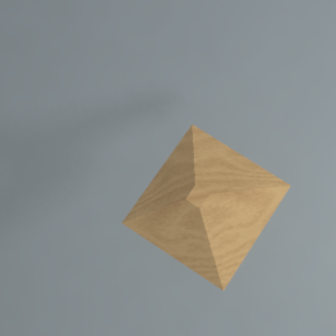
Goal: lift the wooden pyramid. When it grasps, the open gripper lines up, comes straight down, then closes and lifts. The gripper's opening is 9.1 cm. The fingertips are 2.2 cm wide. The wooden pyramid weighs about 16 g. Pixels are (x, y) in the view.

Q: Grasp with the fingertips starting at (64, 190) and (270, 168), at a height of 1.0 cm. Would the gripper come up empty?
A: Yes.
